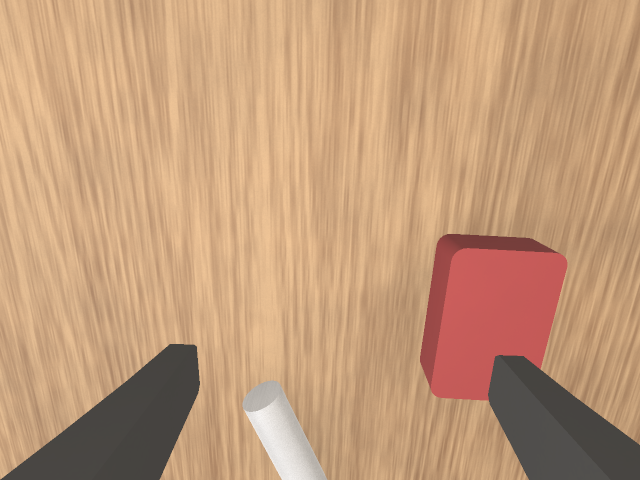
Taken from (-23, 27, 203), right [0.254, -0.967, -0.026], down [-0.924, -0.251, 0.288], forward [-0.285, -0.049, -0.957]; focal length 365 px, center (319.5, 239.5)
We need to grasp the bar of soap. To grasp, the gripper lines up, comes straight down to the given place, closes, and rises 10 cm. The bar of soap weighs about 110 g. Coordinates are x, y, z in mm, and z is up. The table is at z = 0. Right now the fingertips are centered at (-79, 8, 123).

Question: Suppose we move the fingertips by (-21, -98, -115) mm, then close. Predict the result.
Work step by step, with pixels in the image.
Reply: Open fingertips: (423, 313) and (551, 318)
Their height above the table: 7 mm
Way in: clear.
The fingers overlap it by 19 mm from their tips.
Width at the pads: 58 mm
Once gripped, the pads press on it head-on.
Weight: about 110 g
Center of mass: (485, 318), 2 mm horizontally from the middle of where it's gripped
The pads can hold that.
Answer: It's held firmly, and lifts cleanly.

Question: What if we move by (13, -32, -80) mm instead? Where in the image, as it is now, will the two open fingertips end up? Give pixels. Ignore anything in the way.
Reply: (331, 252) and (494, 257)

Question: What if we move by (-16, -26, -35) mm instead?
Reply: (295, 358) and (501, 365)

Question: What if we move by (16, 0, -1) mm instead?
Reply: (209, 310) and (515, 320)

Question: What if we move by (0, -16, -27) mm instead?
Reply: (273, 325) and (501, 333)
